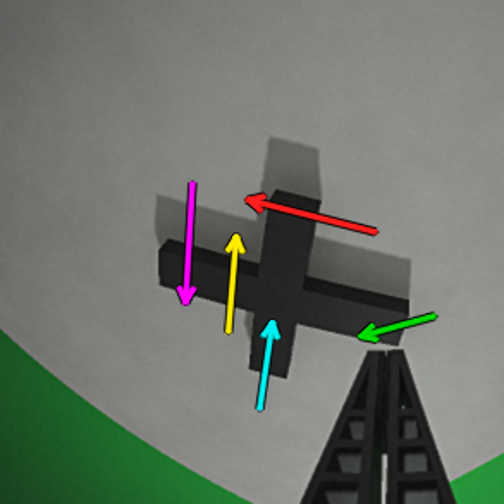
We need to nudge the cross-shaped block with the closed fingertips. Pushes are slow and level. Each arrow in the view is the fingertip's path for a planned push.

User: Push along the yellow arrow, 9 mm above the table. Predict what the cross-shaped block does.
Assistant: It slides, and turns clockwise by about 40° (seen from above).
